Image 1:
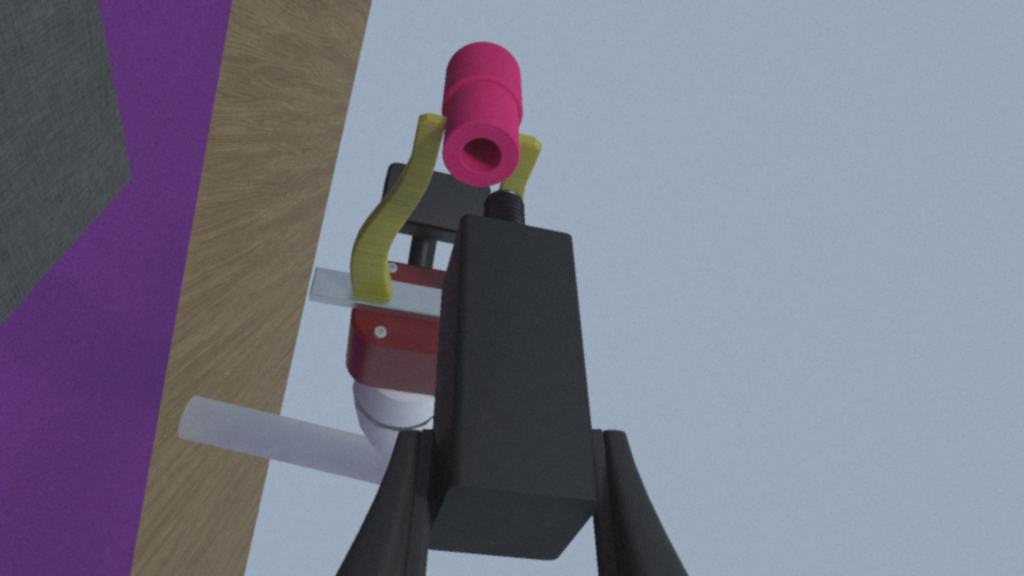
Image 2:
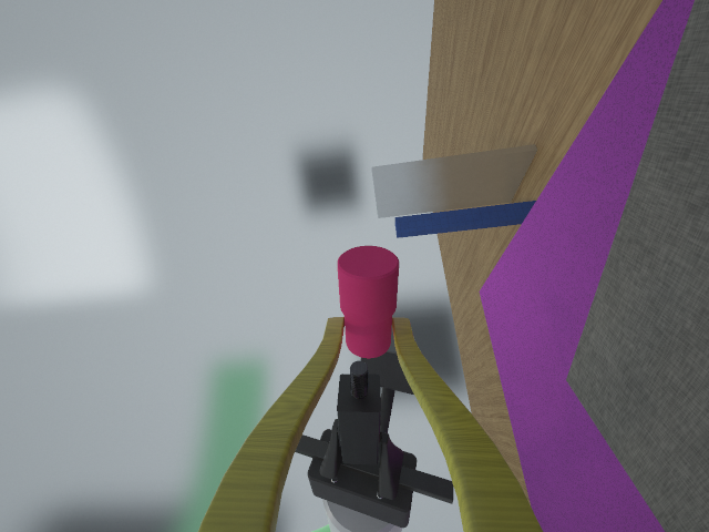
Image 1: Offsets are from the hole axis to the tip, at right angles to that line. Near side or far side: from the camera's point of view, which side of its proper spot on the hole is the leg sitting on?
Near side

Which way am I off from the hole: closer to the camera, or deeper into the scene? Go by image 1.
Closer to the camera.

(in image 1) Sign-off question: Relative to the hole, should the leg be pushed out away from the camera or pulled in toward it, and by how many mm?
Out away from the camera, 3.4 mm

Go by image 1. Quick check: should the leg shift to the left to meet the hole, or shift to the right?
It should shift to the left.

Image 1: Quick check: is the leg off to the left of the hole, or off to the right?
It's off to the right.

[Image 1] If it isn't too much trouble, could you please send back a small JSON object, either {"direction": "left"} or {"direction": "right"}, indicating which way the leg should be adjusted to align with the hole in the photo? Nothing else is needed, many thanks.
{"direction": "left"}
